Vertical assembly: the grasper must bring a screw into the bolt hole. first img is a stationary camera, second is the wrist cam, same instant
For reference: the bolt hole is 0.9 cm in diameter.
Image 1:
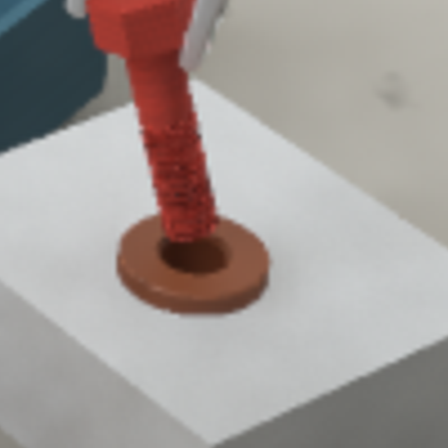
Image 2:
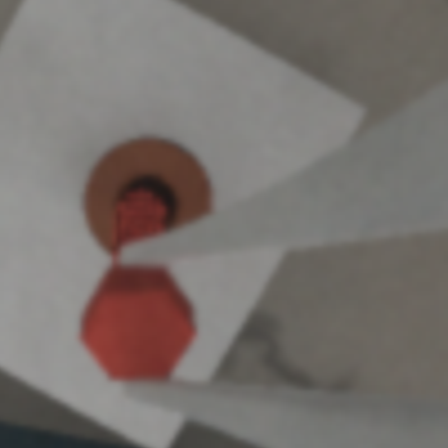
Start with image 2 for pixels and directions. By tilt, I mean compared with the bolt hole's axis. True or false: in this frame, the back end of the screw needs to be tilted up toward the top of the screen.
True
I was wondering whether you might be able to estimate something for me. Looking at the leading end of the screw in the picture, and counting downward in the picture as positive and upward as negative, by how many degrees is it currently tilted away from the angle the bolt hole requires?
-15°
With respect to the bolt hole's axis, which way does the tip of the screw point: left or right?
left
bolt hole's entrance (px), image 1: [194, 252]
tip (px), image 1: [191, 226]
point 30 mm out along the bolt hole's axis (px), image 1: [213, 65]
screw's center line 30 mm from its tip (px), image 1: [149, 35]
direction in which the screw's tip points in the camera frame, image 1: [0.23, 0.89, 0.39]
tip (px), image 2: [140, 213]
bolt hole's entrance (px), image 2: [148, 204]
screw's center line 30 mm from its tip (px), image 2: [138, 308]
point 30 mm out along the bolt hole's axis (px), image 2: [136, 235]
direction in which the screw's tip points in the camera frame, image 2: [0.02, -0.41, 0.91]
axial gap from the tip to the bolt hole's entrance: 3.3 mm
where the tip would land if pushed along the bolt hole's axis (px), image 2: [141, 210]
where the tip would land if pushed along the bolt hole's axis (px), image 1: [189, 246]
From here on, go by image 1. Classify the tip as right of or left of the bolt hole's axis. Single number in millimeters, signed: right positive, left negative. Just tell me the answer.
-0.7
